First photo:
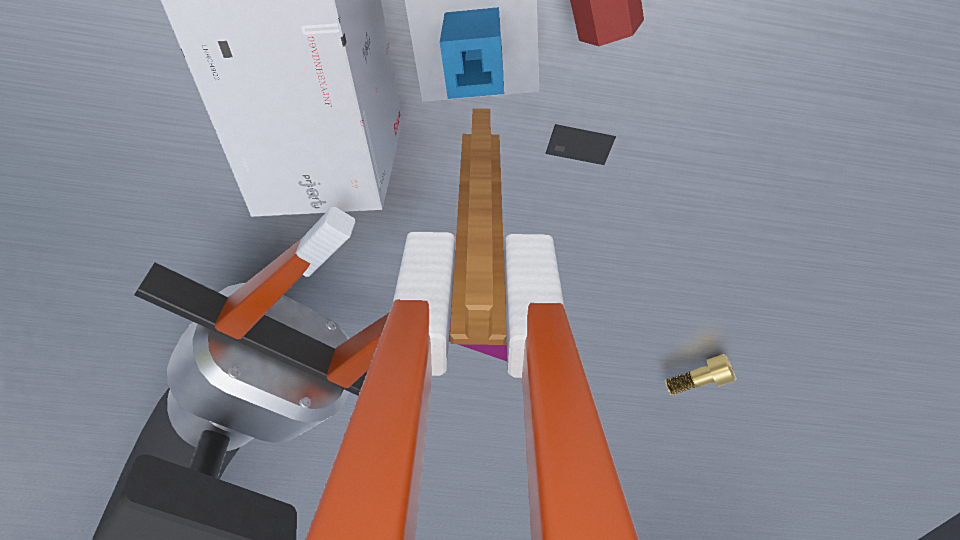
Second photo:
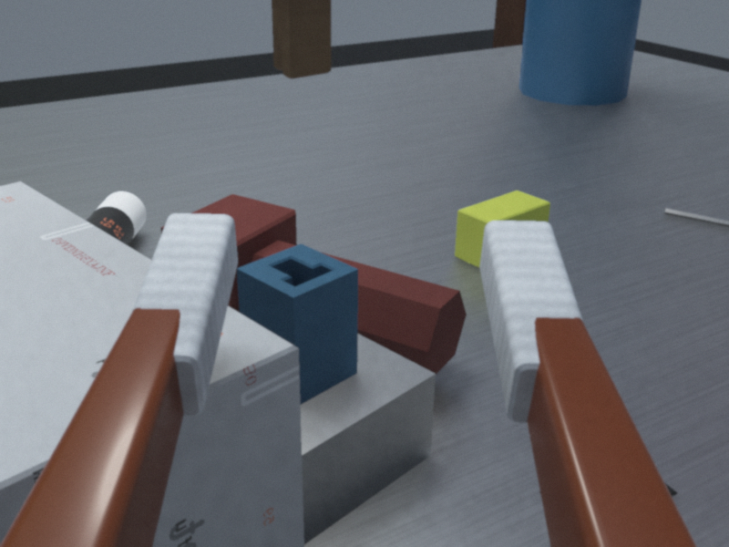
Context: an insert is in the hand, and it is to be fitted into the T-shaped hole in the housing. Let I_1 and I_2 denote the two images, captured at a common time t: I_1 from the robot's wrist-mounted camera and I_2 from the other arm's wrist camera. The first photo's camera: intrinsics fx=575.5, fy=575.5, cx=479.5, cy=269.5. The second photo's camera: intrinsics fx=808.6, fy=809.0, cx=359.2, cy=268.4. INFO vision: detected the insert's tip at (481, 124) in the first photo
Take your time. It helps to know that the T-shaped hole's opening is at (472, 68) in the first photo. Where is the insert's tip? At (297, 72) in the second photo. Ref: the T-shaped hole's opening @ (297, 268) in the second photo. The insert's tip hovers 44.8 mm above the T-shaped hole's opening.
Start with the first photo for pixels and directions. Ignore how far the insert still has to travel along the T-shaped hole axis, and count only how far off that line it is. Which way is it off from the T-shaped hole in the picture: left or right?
Right
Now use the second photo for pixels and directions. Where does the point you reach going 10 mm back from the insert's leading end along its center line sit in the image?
(296, 23)
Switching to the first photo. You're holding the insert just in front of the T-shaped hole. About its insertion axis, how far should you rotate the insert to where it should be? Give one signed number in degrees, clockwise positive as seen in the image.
-7°
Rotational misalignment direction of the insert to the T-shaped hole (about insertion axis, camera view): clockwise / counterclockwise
clockwise
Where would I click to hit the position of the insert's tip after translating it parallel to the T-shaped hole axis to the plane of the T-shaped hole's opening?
(482, 60)
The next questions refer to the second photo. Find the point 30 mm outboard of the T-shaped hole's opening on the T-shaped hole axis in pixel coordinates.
(294, 144)
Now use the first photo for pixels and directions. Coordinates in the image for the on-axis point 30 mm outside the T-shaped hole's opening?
(470, 109)
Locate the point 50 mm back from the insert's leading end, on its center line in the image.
(479, 237)
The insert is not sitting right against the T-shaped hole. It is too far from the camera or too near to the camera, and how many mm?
Too near to the camera, by 2.9 mm.
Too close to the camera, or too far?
Too close.
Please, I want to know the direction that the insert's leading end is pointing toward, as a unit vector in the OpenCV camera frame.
[0.01, -0.67, 0.74]
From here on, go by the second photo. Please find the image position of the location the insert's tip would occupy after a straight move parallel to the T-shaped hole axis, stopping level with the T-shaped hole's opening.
(301, 261)
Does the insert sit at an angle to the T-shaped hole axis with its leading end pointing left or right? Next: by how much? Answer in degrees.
0°
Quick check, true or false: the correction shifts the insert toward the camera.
True
